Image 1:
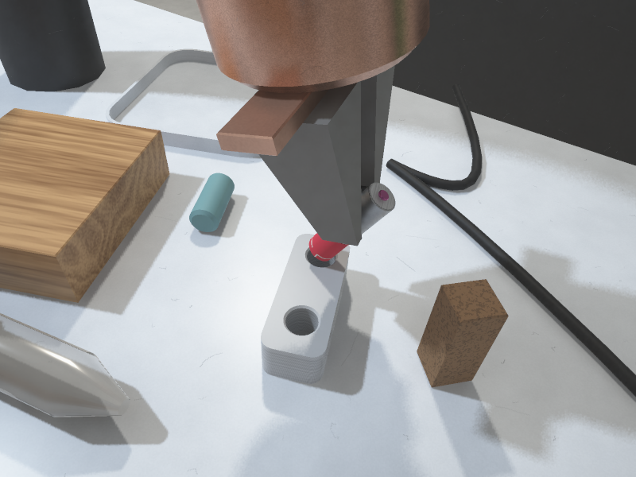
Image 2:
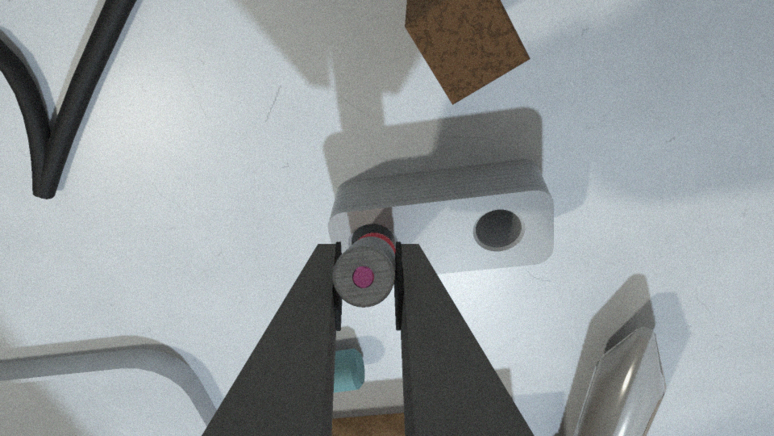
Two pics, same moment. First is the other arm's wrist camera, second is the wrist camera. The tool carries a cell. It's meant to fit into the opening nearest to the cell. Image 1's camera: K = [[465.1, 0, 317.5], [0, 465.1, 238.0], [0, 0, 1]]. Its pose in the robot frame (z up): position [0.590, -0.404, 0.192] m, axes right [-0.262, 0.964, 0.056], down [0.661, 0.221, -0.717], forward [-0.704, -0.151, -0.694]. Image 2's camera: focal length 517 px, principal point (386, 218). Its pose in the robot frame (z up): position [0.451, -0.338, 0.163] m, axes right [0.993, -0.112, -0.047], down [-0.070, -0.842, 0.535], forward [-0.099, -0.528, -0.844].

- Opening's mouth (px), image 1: (321, 255)
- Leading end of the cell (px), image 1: (320, 248)
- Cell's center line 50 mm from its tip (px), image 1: (382, 196)
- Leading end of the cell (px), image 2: (374, 254)
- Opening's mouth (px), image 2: (373, 244)
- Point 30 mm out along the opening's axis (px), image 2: (365, 304)
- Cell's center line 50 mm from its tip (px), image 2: (363, 276)
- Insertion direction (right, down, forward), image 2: [0.05, -0.53, 0.84]
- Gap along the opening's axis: 5 mm
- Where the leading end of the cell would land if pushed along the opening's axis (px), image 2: (375, 244)
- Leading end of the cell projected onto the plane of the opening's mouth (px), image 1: (320, 256)
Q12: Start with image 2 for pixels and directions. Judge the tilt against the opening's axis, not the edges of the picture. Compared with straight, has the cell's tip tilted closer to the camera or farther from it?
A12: Farther from the camera.
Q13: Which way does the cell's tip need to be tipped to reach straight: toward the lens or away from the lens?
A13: Toward the lens, by 31°.
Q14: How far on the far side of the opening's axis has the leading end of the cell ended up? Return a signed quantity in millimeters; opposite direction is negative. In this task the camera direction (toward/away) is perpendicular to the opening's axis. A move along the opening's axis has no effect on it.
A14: 0
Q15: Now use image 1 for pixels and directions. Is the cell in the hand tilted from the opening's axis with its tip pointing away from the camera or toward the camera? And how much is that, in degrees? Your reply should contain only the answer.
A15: Away, 11°
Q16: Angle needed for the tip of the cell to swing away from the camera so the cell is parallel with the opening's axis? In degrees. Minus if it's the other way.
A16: -11
